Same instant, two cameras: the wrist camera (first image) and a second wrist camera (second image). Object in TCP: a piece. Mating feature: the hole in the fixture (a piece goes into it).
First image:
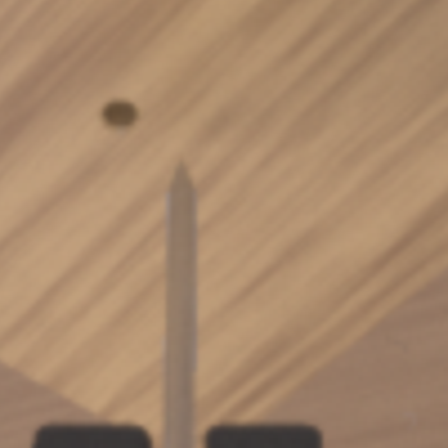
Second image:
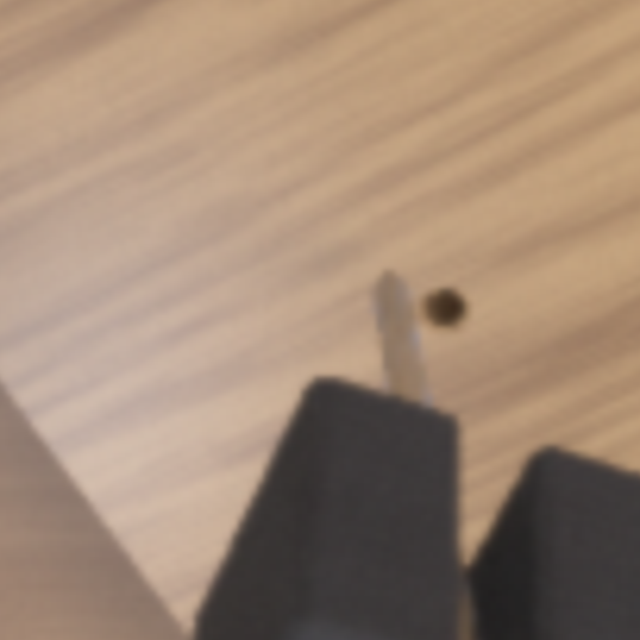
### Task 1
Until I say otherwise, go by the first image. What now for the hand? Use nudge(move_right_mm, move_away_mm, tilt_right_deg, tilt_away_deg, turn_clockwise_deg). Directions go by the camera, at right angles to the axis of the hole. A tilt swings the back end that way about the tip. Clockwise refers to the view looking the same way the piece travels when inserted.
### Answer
nudge(-6.0, -3.1, 1, -8, 0)
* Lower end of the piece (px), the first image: (181, 161)
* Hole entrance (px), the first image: (120, 116)
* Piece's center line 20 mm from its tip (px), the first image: (180, 319)
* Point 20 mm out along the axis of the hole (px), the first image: (117, 250)
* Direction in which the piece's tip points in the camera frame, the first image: [0.00, -0.79, 0.61]
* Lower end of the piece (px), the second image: (387, 271)
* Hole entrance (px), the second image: (444, 310)
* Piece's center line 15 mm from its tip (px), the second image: (402, 354)
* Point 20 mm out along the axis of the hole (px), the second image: (450, 456)
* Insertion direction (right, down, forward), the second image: [-0.03, -0.51, 0.86]
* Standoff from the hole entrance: 0.30 cm
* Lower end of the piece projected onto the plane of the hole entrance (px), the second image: (387, 252)
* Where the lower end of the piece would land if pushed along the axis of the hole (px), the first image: (181, 142)
